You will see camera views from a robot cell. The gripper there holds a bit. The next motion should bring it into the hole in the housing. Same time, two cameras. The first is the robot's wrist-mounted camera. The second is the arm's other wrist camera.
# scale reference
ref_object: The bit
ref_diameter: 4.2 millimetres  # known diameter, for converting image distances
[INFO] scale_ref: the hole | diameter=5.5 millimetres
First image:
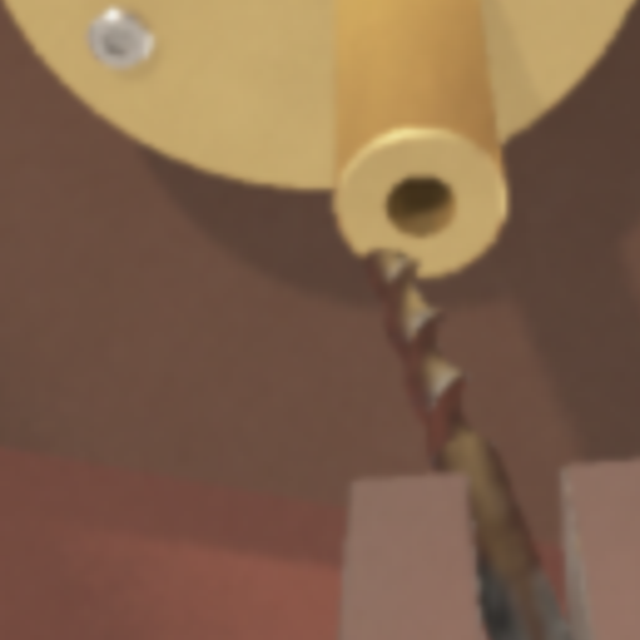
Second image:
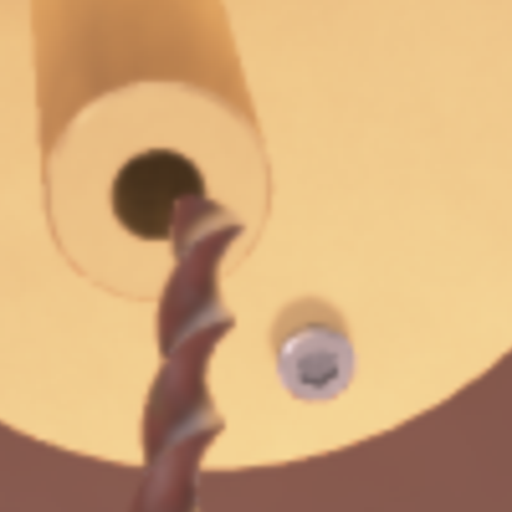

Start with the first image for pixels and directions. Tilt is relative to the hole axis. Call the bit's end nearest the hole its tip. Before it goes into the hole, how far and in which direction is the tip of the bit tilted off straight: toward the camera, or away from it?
9° away from the camera
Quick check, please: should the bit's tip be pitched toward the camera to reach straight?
Yes
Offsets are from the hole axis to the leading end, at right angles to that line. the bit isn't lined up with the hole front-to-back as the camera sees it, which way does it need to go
forward, toward the camera
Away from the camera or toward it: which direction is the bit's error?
Away from the camera.
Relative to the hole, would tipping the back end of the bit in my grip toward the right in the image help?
No
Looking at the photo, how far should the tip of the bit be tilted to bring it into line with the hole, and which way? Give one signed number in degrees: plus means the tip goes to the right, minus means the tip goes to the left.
7°
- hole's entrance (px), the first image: (421, 206)
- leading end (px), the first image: (392, 261)
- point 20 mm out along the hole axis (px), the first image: (431, 349)
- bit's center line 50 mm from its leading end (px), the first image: (511, 588)
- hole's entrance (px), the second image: (158, 195)
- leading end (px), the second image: (209, 215)
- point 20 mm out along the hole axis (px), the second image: (179, 317)
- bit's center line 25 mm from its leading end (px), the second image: (179, 454)
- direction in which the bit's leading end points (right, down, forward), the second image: [0.15, -0.59, 0.79]
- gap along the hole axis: 6 mm
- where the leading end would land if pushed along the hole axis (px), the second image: (201, 180)
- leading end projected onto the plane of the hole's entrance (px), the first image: (390, 219)
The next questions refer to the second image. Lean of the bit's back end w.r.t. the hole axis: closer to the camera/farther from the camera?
farther
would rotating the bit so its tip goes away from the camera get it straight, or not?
yes
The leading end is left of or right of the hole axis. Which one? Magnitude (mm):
right, 3 mm
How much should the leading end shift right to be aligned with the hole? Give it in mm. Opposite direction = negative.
-3
